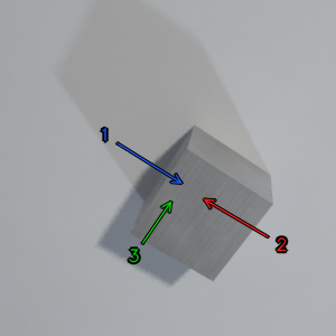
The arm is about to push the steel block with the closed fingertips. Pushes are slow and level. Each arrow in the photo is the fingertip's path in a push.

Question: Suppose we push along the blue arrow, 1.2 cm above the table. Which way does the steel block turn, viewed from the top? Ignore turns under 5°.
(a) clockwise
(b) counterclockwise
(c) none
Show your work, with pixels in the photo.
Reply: The push goes from (117, 143) to (181, 182).
In the photo, it goes mostly right.
The center of mass is at (203, 202). Projected to the push's height, it's at (204, 196).
The push's line passes through the center of mass.
Pushing right, through the center of mass, slides it with almost no turn.
Answer: c
